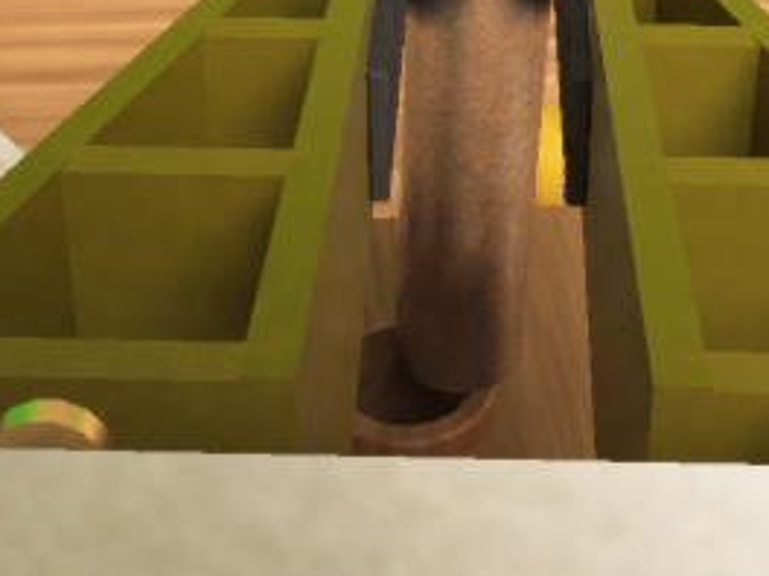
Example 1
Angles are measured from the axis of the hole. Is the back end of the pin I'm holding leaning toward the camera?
No.

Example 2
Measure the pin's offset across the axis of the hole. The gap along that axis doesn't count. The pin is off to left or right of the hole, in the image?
Right

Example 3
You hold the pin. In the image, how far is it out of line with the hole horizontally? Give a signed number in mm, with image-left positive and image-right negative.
-5.1 mm

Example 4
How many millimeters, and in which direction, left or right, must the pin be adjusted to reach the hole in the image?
5.1 mm, left

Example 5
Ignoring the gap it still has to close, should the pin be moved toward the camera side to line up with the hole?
Yes

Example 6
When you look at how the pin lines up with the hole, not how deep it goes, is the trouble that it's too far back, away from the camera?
Yes

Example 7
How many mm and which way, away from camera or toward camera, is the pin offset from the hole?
1.1 mm away from the camera.
